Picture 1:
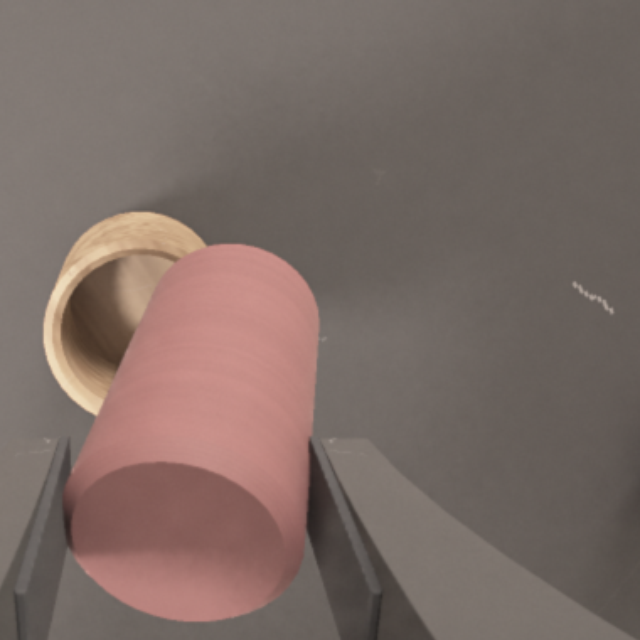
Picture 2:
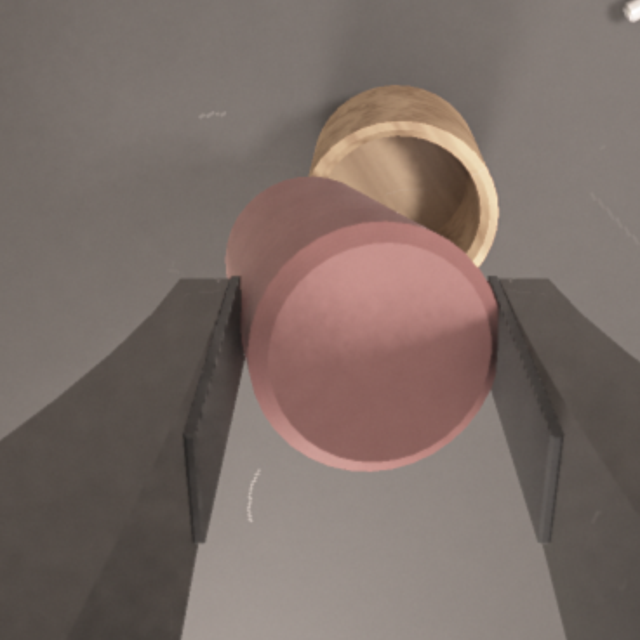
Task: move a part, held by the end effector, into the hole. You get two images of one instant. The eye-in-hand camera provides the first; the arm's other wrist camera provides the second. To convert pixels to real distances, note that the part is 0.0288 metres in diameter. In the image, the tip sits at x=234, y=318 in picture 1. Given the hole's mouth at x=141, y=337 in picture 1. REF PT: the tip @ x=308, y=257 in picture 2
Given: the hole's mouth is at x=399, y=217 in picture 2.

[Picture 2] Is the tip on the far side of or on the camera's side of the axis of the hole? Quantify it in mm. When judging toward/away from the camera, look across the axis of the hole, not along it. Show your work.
Picture 2: tip at x=308, y=257, hole at x=399, y=217
Picture 1: tip at x=234, y=318, hole at x=141, y=337
Let g be the gap along the axis, d the offset away from picture 2's camera, and s the offset to the right in picture 2
s ≈ -15.6 mm
In picture 2 it looks 5.7 mm out along the axis: 0.35 g + 0.93 d + 0.14 s = 5.7
In picture 1 it looks -3.0 mm out along the axis: 0.3 g - 0.95 d - 0.04 s = -3.0
Solving: g = 6.7 mm, d = 5.9 mm
Answer: 5.9 mm to the far side
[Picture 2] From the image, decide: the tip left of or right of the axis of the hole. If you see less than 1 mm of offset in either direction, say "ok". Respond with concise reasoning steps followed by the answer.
Tip at x=308, y=257, hole at x=399, y=217
Gap along the axis ≈ 6.7 mm
Pushed straight in, it lands at x=310, y=242
Its miss has a component of 86.9 px left
Scale that way ≈ 5.55 px/mm
Offset = 86.9 / 5.55 = 15.7 mm
Answer: left
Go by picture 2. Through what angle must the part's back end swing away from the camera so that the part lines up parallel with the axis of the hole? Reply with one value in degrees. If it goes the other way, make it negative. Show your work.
Tip at x=308, y=257
50 mm back along its center line: x=371, y=340
If it were straight, that would be at x=276, y=425
The difference has a component of 80.1 px towards the camera
At about 7.37 px/mm, that's 80.1 / 7.37 = 10.9 mm
Its back end leans asin(10.9 / 50) = 13° that way, so its tip points away from the camera
Answer: 13
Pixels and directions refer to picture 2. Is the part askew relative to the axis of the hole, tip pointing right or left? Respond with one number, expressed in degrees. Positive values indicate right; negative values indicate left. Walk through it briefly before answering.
Tip at x=308, y=257
50 mm back along its center line: x=371, y=340
If it were straight, that would be at x=276, y=425
The difference has a component of 90.2 px right
At about 8.61 px/mm, that's 90.2 / 8.61 = 10.5 mm
Its back end leans asin(10.5 / 50) = 12° that way, so its tip points left
Answer: -12
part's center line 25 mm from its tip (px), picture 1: x=213, y=399
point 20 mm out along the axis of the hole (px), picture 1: x=141, y=375
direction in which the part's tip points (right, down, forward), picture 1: [0.19, -0.56, 0.81]
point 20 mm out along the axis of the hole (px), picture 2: x=403, y=261
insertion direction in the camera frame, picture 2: [0.04, -0.38, 0.92]
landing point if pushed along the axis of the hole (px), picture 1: x=229, y=308
